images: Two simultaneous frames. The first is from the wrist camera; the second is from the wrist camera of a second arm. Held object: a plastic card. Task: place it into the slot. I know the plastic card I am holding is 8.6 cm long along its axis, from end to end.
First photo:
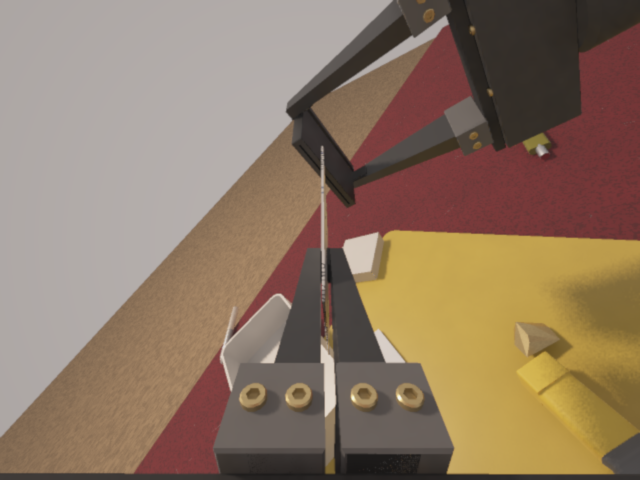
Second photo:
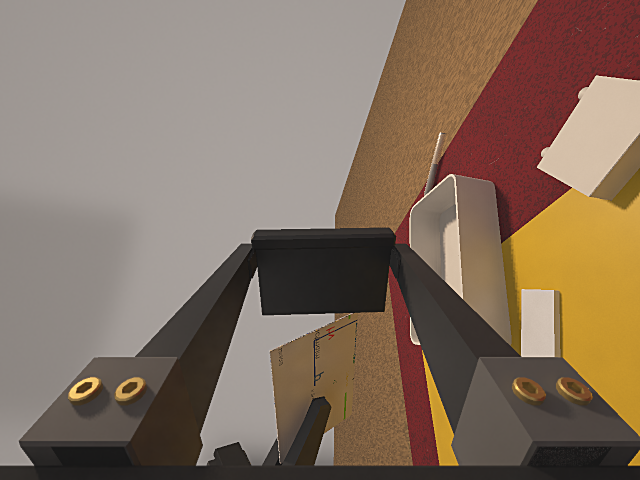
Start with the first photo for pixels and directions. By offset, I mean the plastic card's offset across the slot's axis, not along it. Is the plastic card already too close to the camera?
Yes
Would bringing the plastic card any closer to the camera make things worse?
Yes
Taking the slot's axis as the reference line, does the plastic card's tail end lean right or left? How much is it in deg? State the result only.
0.0°
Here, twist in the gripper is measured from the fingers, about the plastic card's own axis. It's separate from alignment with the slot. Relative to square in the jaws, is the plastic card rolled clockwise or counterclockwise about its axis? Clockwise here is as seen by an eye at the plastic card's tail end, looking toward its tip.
counterclockwise
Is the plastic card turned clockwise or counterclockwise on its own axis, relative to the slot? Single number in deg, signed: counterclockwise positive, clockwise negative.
-31.6
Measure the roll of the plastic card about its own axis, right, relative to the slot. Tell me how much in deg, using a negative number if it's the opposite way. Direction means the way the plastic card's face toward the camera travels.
31.6
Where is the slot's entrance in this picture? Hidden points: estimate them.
[326, 177]
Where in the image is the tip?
[324, 187]
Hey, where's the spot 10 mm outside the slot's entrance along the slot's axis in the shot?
[327, 188]
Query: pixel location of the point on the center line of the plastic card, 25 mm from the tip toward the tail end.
[325, 218]
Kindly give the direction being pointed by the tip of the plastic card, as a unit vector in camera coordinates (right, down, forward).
[0.00, -0.78, 0.63]
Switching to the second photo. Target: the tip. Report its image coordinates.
[317, 328]
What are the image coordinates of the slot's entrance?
[323, 309]
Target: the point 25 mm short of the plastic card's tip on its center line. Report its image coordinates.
[318, 365]
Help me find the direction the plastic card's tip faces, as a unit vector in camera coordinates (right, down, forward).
[0.00, -0.92, -0.39]
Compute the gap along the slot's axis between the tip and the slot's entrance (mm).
12
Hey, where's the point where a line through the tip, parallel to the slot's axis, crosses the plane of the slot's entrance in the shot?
[317, 310]
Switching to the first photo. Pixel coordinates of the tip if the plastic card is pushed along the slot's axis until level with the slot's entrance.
[324, 174]
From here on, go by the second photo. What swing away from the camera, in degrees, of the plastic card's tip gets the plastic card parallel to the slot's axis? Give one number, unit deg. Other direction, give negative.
0.0
